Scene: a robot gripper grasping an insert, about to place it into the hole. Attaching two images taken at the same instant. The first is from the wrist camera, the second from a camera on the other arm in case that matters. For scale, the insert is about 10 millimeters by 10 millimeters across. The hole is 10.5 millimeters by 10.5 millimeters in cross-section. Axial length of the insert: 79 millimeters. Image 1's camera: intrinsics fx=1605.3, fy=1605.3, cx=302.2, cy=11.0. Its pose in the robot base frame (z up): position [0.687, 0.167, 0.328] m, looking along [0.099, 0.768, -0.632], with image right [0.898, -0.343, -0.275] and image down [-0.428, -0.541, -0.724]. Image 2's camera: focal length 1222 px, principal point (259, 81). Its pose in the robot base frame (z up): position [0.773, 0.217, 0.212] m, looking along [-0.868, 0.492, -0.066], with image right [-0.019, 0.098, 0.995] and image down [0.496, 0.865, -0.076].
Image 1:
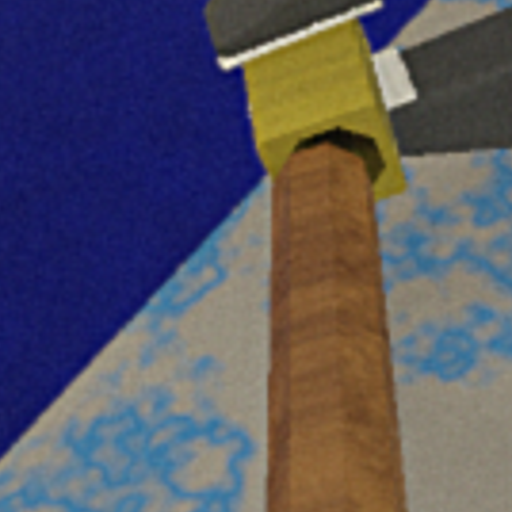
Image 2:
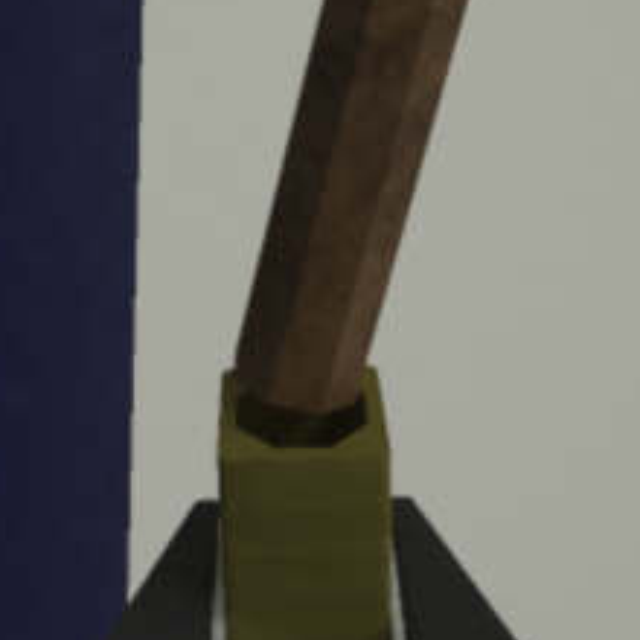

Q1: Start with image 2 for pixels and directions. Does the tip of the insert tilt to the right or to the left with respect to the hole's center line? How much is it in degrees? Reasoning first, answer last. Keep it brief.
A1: Tip at (291, 384)
20 mm back along its center line: (351, 158)
If it were straight, that would be at (285, 155)
The difference has a component of 66.4 px to the right
At about 13.01 px/mm, that's 66.4 / 13.01 = 5.1 mm
Its tail end leans asin(5.1 / 20) = 15° that way, so its tip points to the left
So: 15° left

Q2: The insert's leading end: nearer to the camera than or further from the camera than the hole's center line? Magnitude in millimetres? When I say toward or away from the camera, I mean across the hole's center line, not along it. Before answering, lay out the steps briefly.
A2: Image 2: tip at (291, 384), hole at (301, 409)
Image 1: tip at (323, 185), hole at (333, 168)
Let g be the gap along the axis, d the offset away from image 2's camera, and s the offset to the right in image 2
s ≈ -0.7 mm
In image 2 it looks 2.0 mm out along the axis: 0.84 g + 0.54 d = 2.0
In image 1 it looks -1.5 mm across the axis (right is positive): -0.99 d - 0.14 s = -1.5
Solving: g = 1.3 mm, d = 1.6 mm
So: 1.6 mm further

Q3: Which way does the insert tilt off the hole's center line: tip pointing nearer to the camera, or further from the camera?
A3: Nearer

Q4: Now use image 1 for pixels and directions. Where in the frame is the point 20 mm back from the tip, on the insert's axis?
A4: (327, 286)

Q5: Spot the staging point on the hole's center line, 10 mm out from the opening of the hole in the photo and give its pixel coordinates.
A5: (348, 232)

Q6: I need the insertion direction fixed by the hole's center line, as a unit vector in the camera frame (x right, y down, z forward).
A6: [-0.13, -0.57, 0.81]

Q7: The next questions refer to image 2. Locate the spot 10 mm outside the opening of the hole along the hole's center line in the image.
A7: (298, 298)

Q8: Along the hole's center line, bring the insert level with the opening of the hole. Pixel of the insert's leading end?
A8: (292, 398)

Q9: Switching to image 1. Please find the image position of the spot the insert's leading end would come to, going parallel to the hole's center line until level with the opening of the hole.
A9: (321, 177)

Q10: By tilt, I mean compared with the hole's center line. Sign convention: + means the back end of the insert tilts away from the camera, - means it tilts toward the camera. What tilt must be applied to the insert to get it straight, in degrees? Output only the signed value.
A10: +14

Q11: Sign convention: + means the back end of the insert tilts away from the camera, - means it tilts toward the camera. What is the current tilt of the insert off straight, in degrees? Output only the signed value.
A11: -14

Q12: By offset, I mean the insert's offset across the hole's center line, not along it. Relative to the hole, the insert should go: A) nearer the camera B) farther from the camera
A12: A

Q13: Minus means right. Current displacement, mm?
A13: 1.5 mm

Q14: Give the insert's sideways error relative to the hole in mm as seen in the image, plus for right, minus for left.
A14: -1.5 mm
